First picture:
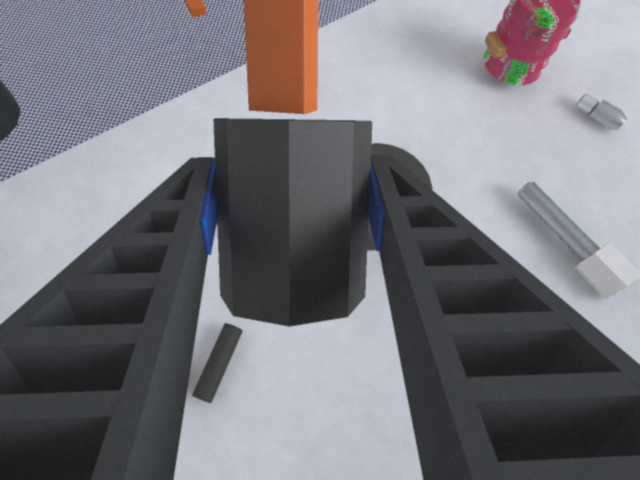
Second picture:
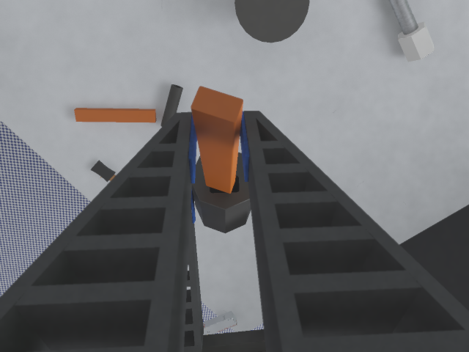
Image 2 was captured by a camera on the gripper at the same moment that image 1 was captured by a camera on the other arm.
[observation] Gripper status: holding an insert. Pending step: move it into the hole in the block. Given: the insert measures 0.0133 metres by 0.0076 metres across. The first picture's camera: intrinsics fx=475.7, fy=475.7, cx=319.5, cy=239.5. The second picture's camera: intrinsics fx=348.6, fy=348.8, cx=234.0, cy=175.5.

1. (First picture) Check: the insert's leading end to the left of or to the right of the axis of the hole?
Left
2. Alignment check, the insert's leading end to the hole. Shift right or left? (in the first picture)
Right
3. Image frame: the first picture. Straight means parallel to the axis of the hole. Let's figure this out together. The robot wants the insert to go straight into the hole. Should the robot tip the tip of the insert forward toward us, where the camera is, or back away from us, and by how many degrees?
Forward toward us, 8.5 degrees.
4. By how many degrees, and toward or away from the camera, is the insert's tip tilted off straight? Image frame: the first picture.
8.5 degrees, away from the camera.
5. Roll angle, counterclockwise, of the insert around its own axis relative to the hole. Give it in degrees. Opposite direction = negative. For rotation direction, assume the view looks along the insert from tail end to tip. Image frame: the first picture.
-21.1
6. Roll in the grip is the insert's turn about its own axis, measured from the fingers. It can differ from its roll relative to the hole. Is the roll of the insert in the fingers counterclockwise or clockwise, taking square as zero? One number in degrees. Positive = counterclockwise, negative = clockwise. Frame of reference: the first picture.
-21.1
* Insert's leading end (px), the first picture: (283, 110)
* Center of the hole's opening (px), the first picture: (292, 119)
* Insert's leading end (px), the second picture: (220, 182)
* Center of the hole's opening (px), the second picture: (224, 184)
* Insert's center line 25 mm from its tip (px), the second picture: (219, 167)
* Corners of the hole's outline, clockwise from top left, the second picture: (209, 176), (238, 175), (239, 192), (209, 193)
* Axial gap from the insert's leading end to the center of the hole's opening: 1.9 mm
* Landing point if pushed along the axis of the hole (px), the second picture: (220, 184)
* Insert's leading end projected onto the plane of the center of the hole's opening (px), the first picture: (283, 119)
